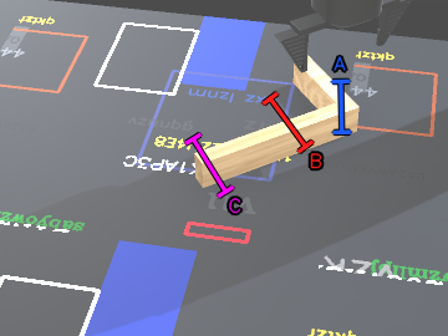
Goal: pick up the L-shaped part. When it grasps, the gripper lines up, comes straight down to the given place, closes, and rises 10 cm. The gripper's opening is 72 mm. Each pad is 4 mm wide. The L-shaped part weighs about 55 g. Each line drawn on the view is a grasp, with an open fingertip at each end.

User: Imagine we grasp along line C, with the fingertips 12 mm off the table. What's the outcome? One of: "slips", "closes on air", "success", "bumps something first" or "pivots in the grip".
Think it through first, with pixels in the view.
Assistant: Open fingertips: (193, 138) and (225, 191)
Way in: clear.
The fingers overlap it by 16 mm from their tips.
Width at the pads: 13 mm
Once gripped, the pads press on it head-on.
Weight: about 55 g
Center of mass: (292, 124), 89 mm horizontally from the middle of where it's gripped
The pads can hold that.
Answer: success
